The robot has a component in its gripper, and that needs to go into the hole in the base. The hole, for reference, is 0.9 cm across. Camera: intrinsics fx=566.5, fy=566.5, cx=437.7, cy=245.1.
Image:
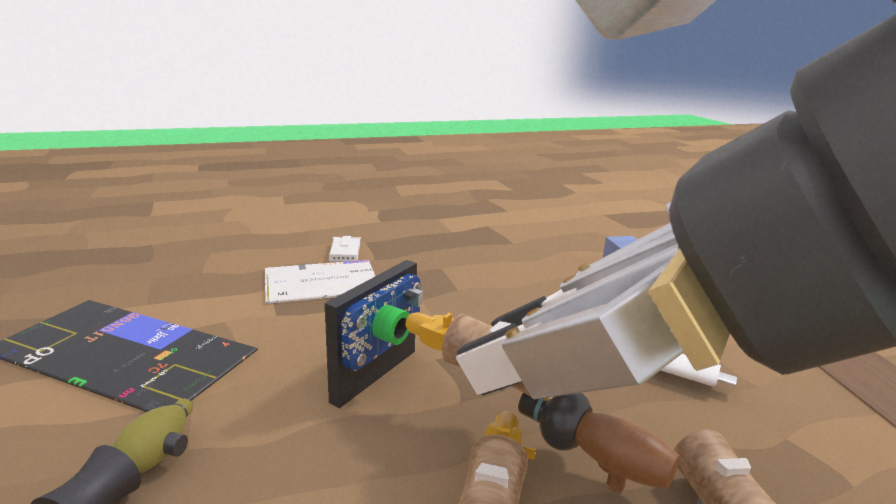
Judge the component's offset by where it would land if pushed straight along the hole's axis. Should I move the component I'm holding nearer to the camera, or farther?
I should move it farther.
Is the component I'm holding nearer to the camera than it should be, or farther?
It's nearer than it should be.
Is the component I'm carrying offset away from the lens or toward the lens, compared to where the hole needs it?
It's offset toward the lens.
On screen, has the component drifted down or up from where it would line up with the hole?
Up
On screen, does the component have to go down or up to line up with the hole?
Down
